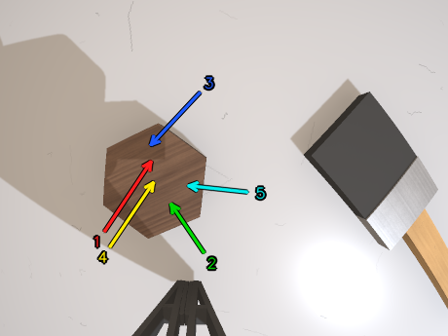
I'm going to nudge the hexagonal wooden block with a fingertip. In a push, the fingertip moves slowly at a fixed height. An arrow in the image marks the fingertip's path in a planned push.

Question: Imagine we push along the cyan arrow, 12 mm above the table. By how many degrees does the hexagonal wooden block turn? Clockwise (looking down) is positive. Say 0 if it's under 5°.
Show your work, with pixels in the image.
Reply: The push goes from (246, 192) to (189, 185).
In the image, it goes mostly left.
The center of mass is at (155, 180).
The push's line passes through the center of mass.
Pushing left, through the center of mass, slides it with almost no turn.
Answer: 0
